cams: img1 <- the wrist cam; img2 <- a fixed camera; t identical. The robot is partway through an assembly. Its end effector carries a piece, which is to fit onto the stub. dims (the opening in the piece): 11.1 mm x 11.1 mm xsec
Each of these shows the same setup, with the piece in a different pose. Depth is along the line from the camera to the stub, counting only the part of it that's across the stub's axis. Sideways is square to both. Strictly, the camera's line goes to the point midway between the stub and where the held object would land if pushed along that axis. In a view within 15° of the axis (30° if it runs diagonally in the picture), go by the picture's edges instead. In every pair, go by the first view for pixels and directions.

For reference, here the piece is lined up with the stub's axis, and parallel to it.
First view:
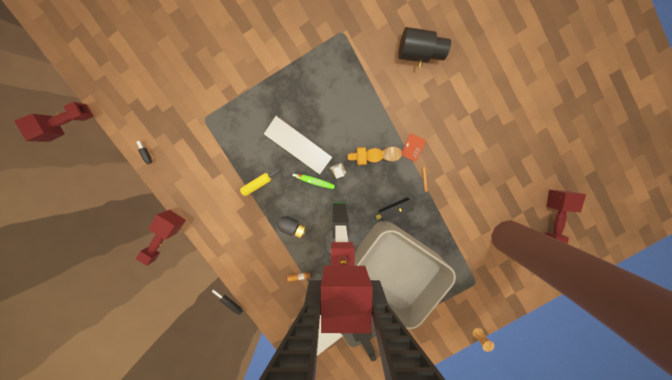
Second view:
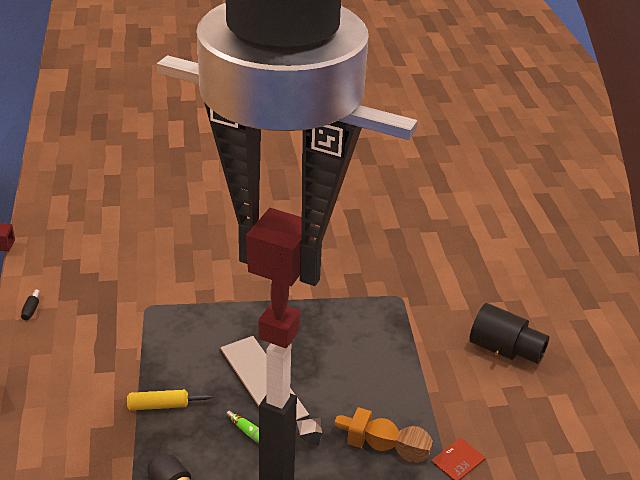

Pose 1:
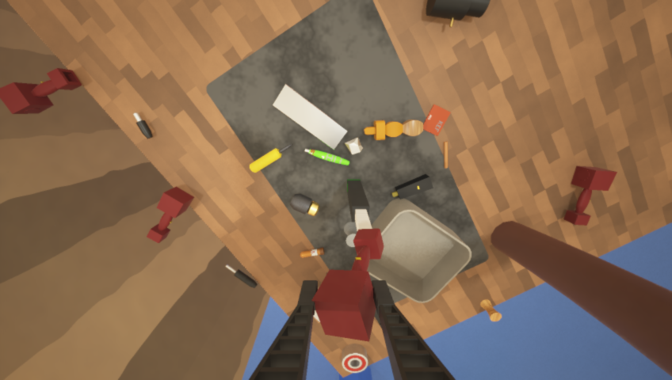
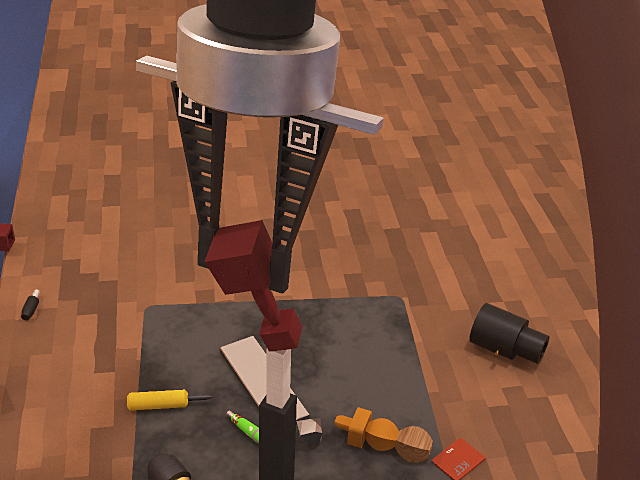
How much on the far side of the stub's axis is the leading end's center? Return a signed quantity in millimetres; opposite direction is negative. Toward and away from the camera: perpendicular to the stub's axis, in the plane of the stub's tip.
-1
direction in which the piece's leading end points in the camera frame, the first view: [0.34, -0.43, 0.84]

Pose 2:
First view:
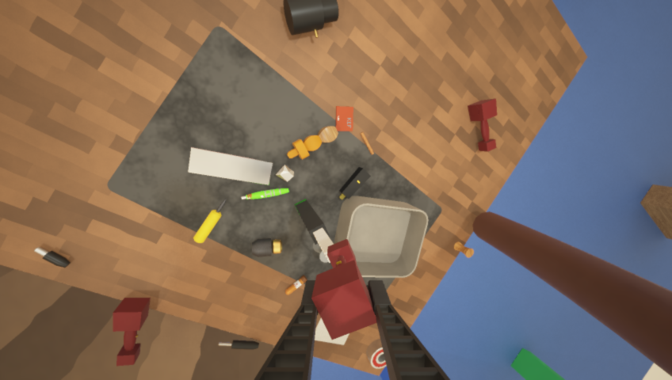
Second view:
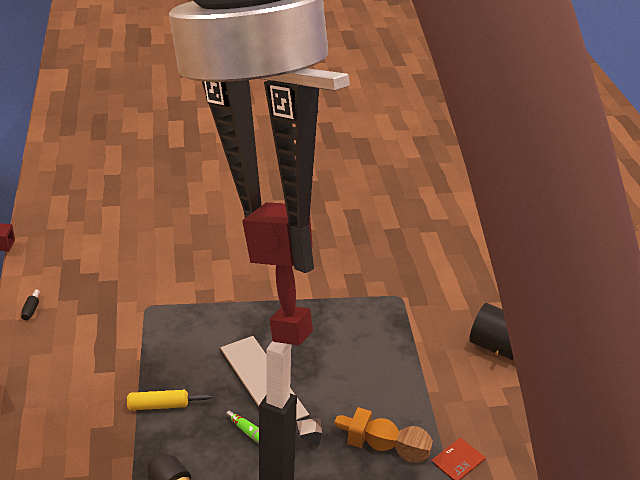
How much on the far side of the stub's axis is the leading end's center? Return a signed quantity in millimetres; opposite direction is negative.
-2
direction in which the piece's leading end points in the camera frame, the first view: [0.00, -0.16, 0.99]

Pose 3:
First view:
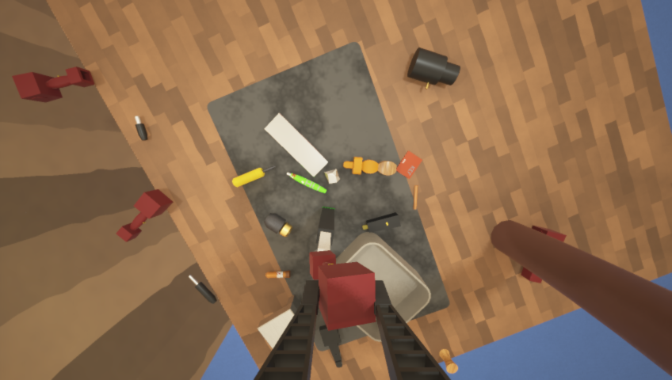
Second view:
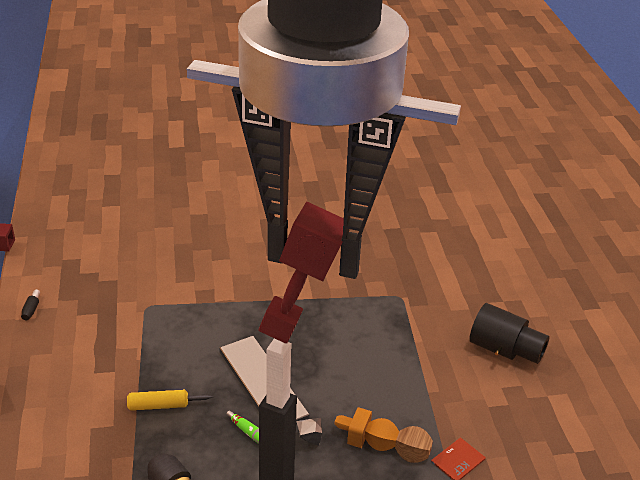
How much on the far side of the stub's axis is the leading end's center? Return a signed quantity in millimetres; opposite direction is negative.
0
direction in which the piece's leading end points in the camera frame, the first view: [-0.28, 0.00, 0.96]

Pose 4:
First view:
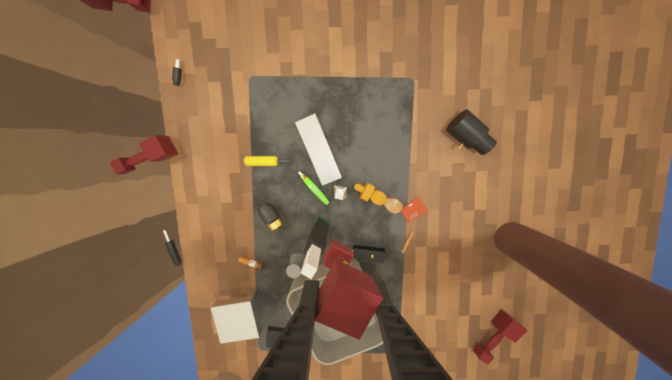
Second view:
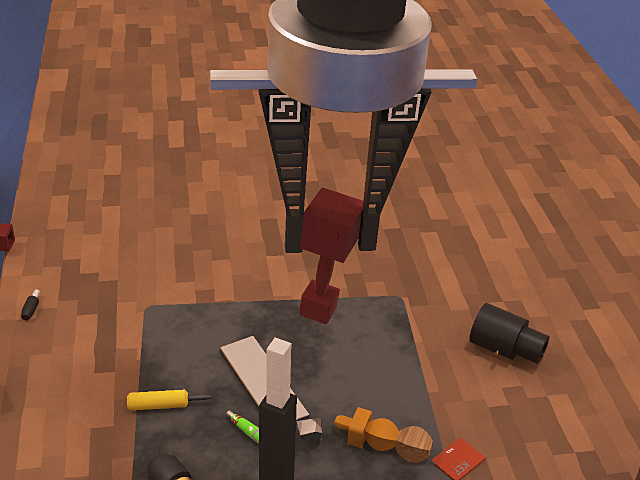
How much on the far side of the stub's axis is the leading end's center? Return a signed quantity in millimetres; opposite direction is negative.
-24
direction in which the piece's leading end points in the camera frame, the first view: [-0.08, -0.15, 0.99]

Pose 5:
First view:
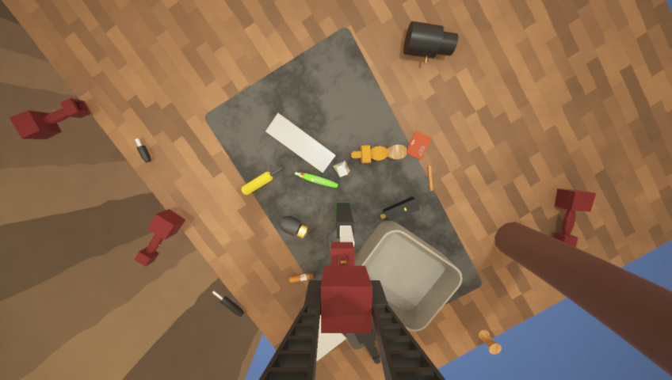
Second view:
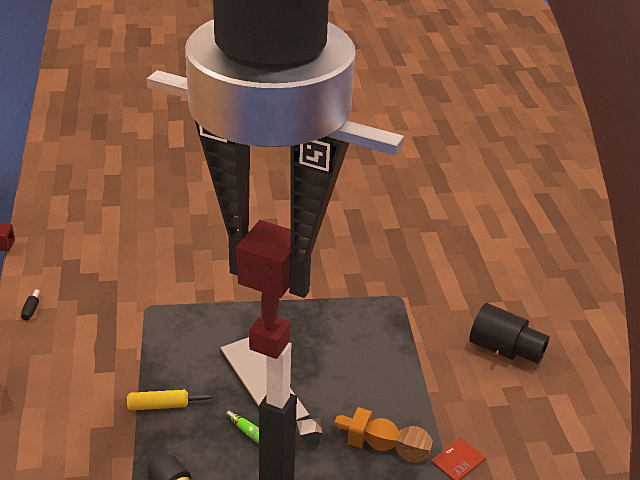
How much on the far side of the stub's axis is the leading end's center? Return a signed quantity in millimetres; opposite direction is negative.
2
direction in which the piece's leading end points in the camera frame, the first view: [0.00, -0.16, 0.99]
